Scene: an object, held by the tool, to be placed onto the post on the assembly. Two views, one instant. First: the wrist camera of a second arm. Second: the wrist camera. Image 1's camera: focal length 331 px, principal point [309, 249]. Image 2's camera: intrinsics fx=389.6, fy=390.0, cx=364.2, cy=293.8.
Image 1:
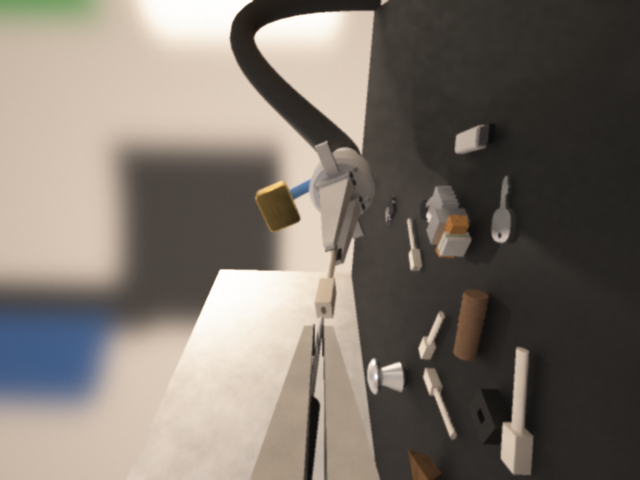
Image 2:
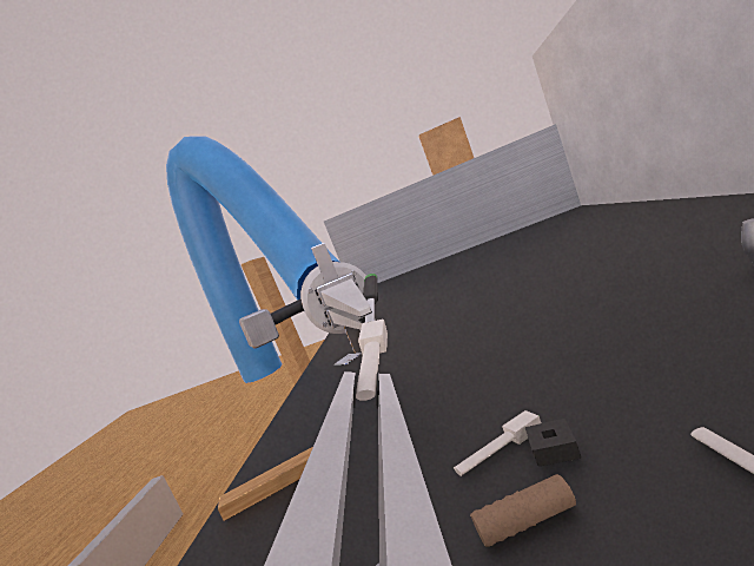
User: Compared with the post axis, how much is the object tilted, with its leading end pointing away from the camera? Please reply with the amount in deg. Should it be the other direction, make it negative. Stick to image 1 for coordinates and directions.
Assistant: 4
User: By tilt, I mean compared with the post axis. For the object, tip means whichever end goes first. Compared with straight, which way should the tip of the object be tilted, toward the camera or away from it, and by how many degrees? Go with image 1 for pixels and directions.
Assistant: Toward the camera, 4°
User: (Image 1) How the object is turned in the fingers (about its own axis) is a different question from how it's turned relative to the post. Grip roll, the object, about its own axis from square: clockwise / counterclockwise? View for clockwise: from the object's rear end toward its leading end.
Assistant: counterclockwise
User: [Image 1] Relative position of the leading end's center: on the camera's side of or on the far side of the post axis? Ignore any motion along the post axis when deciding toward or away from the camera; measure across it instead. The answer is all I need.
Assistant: far side
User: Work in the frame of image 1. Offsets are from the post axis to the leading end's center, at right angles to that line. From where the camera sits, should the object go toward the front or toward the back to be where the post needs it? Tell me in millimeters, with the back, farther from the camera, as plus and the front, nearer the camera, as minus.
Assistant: -3 mm
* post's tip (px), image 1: [321, 320]
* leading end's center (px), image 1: [323, 310]
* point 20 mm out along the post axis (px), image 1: [324, 296]
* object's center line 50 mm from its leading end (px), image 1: [332, 259]
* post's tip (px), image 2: [369, 323]
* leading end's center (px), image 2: [374, 328]
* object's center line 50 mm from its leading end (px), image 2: [368, 375]
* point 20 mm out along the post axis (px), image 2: [368, 336]
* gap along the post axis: 12 mm
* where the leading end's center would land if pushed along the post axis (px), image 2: [374, 321]
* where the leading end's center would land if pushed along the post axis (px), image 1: [321, 325]
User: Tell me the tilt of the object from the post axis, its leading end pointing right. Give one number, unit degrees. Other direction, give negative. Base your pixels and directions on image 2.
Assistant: 3
